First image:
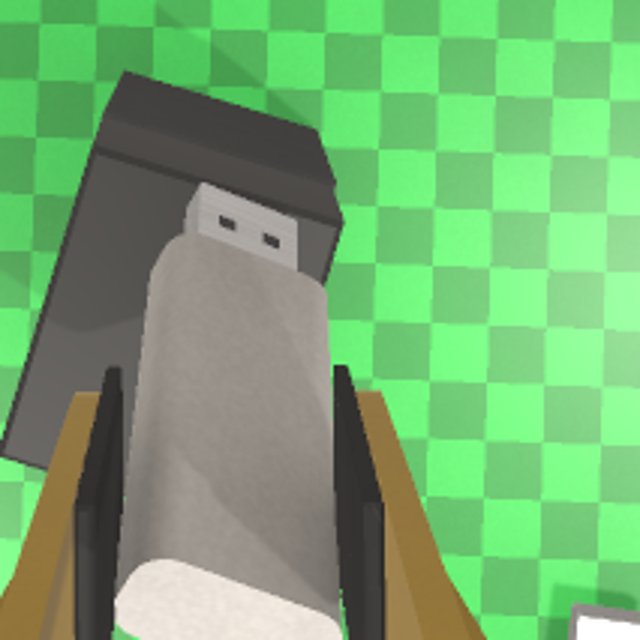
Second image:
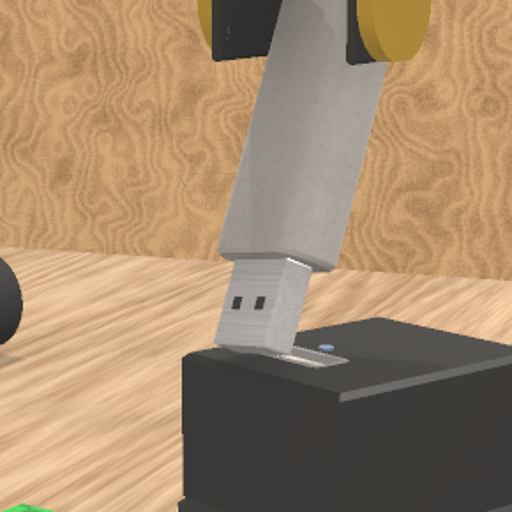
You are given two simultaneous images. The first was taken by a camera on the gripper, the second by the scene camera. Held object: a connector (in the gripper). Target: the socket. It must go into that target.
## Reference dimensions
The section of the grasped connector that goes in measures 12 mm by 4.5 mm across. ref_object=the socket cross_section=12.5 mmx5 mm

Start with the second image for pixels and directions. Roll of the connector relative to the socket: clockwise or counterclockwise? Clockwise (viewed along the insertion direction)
Clockwise
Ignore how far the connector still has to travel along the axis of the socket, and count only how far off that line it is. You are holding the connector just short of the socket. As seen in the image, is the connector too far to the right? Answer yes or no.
No
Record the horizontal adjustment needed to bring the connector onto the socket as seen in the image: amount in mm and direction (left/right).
6.1 mm right
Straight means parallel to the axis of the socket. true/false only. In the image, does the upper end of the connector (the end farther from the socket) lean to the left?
false
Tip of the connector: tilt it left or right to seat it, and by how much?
Right by 14°
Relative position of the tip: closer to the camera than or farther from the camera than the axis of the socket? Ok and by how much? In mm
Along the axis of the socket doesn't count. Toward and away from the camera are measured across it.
Closer, 6.1 mm
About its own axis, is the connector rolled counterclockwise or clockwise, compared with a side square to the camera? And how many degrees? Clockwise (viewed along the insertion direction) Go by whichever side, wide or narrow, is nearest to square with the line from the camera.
Counterclockwise, 34°
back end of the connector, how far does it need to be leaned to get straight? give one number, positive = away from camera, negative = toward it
-21°
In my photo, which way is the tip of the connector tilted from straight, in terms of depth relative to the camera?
Toward the camera
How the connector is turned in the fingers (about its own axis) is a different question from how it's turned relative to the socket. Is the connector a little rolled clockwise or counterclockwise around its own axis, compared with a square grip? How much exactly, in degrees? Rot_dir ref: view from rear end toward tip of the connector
Clockwise, 25°
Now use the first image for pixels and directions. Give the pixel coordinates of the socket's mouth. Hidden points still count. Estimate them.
(222, 282)
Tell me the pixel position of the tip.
(241, 214)
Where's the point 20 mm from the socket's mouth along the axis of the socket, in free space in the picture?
(222, 336)
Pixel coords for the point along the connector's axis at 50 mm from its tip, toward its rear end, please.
(228, 593)
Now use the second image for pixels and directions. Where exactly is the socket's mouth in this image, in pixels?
(297, 355)
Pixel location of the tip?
(251, 349)
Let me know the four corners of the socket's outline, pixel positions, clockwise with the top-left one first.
(252, 350), (279, 344), (343, 360), (316, 366)
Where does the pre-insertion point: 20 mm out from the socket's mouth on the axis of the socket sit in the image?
(297, 208)
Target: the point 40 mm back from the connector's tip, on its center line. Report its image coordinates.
(324, 66)
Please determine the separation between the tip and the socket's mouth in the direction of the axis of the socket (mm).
2.1 mm
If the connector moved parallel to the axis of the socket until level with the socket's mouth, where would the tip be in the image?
(251, 365)
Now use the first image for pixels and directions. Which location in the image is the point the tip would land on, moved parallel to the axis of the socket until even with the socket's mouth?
(241, 210)
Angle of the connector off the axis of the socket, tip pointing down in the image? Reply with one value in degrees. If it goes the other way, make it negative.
-25
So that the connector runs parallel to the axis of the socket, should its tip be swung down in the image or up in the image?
Down
